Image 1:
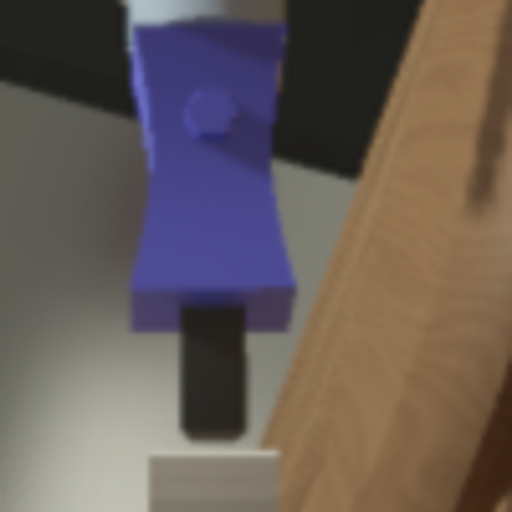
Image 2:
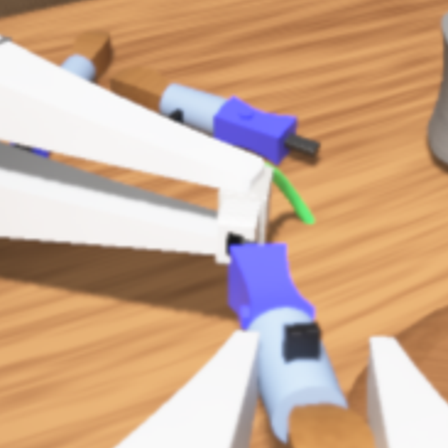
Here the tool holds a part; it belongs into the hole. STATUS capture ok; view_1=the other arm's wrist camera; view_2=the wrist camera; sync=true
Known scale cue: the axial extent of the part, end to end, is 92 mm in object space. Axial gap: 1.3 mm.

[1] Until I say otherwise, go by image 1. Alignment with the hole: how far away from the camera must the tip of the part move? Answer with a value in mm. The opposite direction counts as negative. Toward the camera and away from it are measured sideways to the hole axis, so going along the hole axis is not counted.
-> -3.2

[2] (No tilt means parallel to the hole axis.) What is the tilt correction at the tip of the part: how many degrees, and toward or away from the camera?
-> 16° away from the camera

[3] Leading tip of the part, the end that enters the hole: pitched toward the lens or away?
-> Toward the lens

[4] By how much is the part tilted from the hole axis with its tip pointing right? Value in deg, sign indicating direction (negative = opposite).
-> 1
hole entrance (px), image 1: [213, 450]
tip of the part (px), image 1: [213, 436]
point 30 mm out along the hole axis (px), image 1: [212, 121]
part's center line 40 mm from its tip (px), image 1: [208, 48]
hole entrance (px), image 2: [235, 244]
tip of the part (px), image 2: [247, 248]
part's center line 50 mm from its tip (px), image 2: [292, 371]
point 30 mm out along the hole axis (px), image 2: [218, 310]
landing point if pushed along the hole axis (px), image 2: [248, 246]
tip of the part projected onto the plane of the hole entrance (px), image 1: [213, 450]
